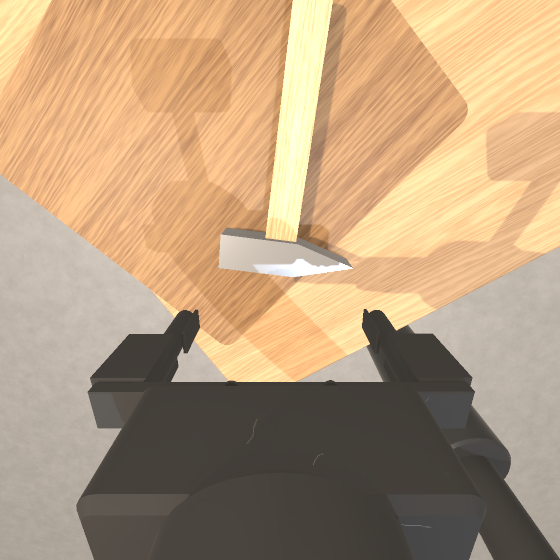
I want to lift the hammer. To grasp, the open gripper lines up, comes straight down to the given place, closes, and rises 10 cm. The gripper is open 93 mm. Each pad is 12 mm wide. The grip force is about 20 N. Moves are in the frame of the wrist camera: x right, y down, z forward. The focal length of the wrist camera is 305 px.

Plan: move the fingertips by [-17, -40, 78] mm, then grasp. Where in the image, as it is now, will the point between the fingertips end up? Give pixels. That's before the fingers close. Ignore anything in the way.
[259, 258]

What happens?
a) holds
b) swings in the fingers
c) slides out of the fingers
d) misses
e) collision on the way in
e
